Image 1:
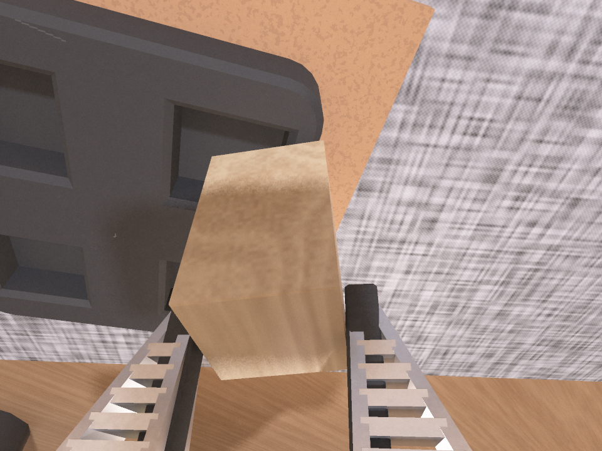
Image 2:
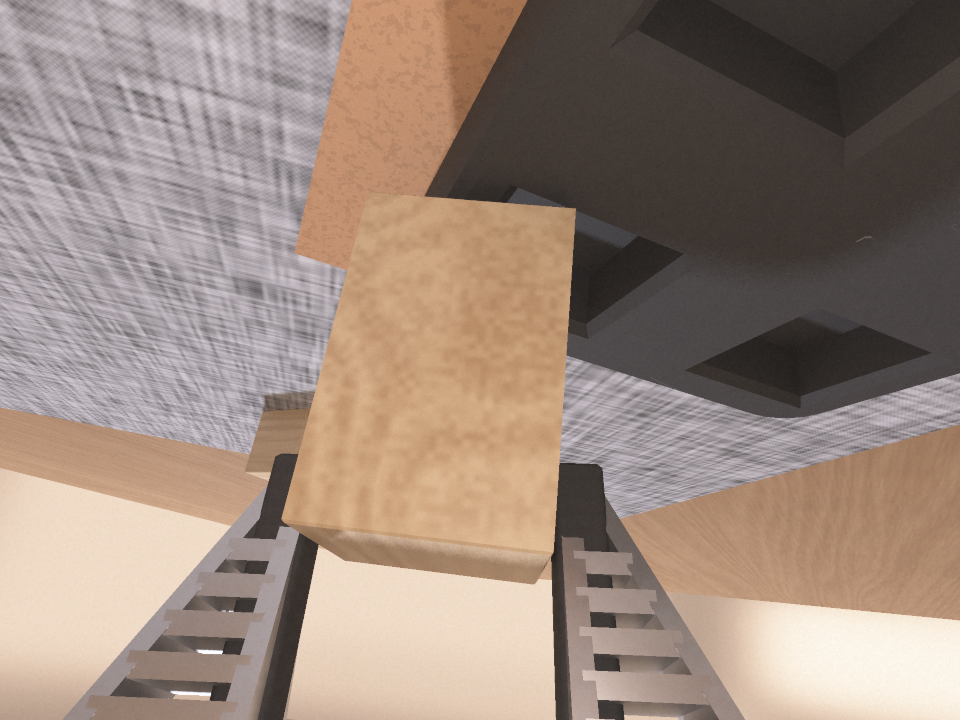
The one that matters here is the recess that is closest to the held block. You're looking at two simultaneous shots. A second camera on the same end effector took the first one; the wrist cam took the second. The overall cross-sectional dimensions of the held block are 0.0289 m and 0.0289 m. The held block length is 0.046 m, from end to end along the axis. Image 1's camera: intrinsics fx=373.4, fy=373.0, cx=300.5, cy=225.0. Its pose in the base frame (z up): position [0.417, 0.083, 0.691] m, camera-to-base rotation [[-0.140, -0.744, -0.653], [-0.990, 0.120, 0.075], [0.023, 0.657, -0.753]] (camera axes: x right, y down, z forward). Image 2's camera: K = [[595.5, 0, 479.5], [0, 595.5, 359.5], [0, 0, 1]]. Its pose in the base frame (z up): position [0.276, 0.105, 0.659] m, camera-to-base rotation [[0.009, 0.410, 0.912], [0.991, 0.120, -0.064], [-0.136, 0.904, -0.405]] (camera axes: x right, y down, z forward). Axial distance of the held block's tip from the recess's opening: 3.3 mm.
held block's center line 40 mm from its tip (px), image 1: (272,314)
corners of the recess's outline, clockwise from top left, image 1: (172,107), (289,135), (266,219), (168,201)
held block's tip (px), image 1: (278,192)
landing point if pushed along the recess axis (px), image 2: (477,243)
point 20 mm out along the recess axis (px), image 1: (213,216)

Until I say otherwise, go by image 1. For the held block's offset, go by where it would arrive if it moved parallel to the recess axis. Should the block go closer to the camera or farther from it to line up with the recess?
Closer
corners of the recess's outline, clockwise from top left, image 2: (517,197), (684,263), (585,332), (448,287)
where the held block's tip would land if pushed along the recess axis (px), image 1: (278,185)
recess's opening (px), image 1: (224,170)
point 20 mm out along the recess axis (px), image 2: (546,383)
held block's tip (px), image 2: (474,260)

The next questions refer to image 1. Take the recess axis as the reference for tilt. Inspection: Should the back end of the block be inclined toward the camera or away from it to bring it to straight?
The back end should be inclined 2° toward the camera.
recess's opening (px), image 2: (556,276)

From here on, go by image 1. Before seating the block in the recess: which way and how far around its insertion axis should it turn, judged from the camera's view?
clockwise 24°

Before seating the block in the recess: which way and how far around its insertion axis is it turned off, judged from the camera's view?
counterclockwise 24°
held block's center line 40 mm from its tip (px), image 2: (435,511)
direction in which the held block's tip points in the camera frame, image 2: [0.12, -0.89, 0.44]
